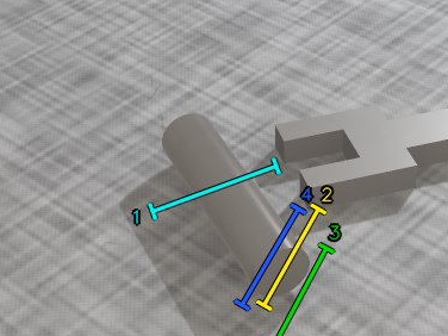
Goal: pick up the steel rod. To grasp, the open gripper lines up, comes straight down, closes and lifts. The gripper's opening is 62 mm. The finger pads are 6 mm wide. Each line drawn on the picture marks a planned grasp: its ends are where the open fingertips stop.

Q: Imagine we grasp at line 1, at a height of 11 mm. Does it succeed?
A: Yes.
